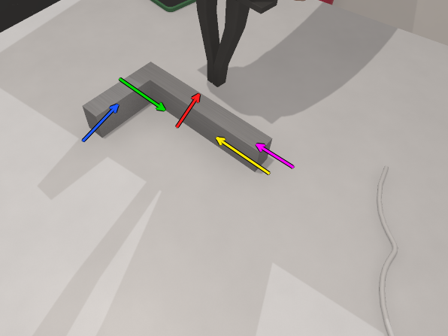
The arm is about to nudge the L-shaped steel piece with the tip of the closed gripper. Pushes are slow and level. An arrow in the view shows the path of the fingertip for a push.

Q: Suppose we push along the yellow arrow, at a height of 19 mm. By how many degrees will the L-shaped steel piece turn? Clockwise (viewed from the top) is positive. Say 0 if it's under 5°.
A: 0
